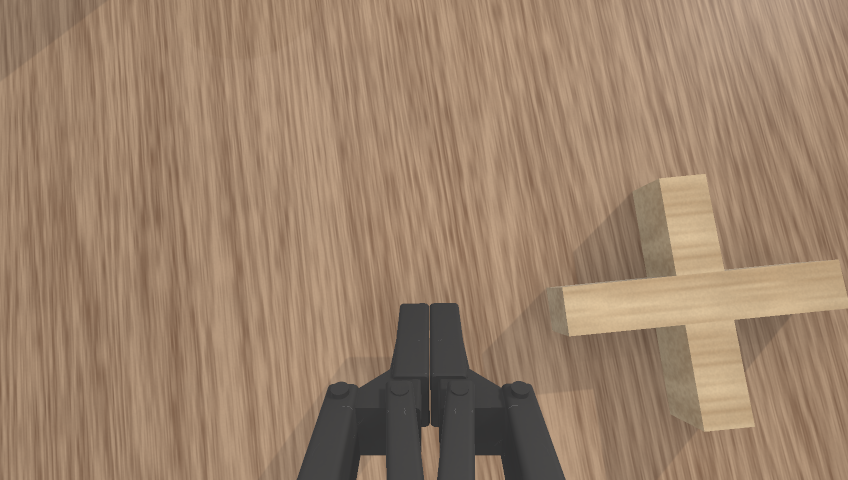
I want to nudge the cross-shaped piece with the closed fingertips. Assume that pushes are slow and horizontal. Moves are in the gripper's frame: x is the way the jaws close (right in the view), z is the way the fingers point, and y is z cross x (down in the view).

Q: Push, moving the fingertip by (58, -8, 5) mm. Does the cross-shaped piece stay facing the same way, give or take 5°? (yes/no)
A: yes
